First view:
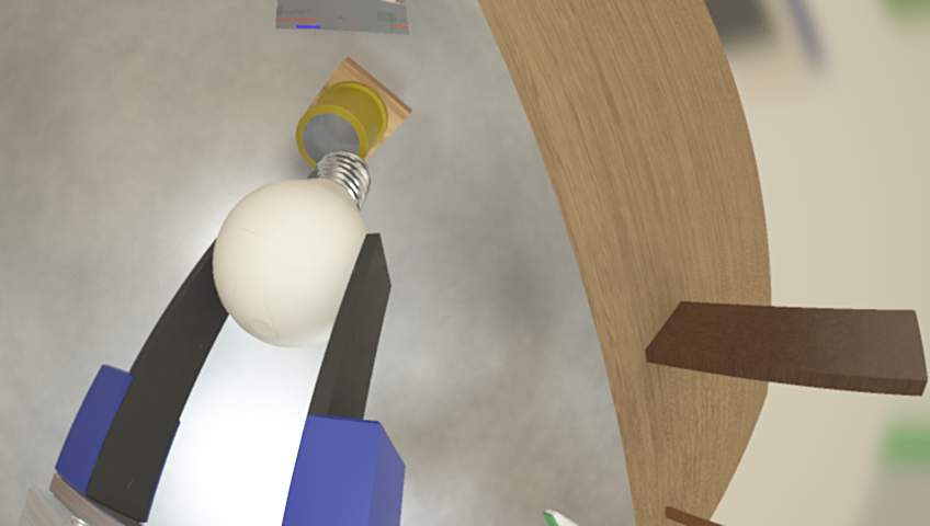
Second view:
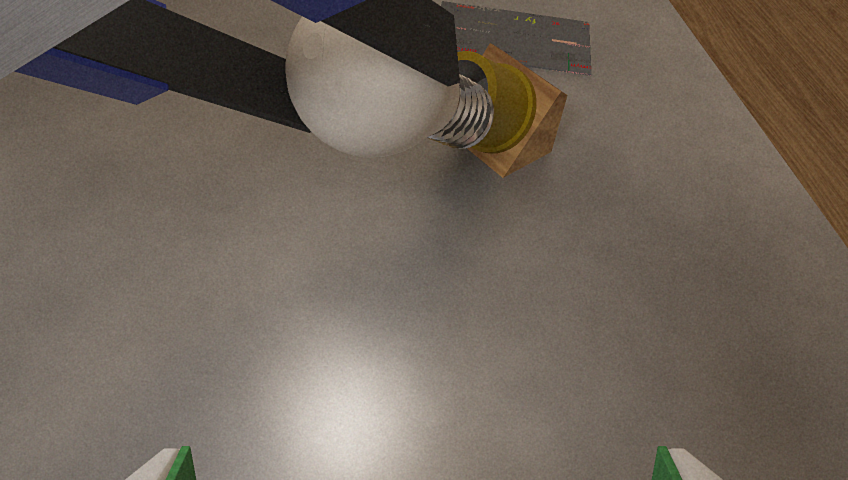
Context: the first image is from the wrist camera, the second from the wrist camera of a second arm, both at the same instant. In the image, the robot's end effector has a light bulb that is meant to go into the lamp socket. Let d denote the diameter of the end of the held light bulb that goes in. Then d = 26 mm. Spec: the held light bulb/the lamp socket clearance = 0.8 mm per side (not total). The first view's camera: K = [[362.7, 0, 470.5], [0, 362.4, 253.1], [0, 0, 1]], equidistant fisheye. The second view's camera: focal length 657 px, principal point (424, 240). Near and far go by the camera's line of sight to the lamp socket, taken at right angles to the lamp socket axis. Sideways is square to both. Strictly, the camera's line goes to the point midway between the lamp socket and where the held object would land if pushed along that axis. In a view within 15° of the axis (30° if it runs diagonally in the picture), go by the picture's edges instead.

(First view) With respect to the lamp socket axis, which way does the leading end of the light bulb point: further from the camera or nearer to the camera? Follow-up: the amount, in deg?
3° further

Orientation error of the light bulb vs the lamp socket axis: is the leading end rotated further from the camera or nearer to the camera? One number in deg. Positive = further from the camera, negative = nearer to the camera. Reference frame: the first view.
3

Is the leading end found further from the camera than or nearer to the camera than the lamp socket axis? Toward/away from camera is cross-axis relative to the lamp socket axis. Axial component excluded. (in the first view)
Further
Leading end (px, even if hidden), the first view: (344, 176)
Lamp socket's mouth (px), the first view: (330, 142)
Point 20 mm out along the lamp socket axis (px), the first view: (312, 163)
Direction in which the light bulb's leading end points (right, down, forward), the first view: [0.01, -0.64, 0.77]
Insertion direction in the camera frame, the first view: [0.04, -0.67, 0.74]
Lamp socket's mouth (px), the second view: (458, 94)
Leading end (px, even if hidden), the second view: (465, 116)
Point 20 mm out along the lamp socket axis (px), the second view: (429, 82)
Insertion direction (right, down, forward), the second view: [0.58, 0.04, 0.81]
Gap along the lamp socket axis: 0.0084 m
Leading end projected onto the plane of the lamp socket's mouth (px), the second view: (477, 120)
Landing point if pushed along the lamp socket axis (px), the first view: (350, 166)
